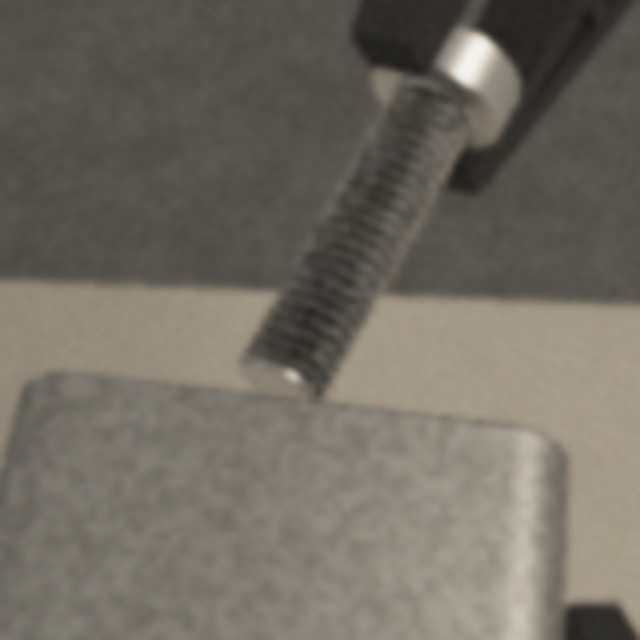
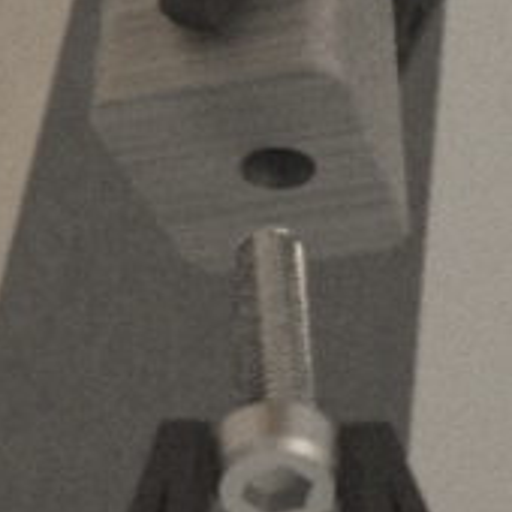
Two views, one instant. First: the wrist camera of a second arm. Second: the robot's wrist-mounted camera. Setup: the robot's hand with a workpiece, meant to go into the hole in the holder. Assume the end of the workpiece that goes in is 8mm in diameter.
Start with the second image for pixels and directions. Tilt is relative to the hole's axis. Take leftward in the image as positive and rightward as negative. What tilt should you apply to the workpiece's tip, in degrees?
-2°
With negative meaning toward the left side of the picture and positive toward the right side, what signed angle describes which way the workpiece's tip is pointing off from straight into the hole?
-2°
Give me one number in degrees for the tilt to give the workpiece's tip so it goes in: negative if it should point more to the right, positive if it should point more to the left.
-2°
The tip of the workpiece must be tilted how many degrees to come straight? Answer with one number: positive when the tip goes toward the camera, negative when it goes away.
+21°
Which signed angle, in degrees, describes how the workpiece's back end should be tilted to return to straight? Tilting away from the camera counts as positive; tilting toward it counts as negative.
+21°
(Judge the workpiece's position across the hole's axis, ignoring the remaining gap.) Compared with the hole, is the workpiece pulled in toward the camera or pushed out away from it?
Pushed out
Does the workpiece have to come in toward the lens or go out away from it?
in
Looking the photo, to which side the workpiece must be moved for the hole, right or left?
Right
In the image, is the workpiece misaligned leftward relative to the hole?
Yes
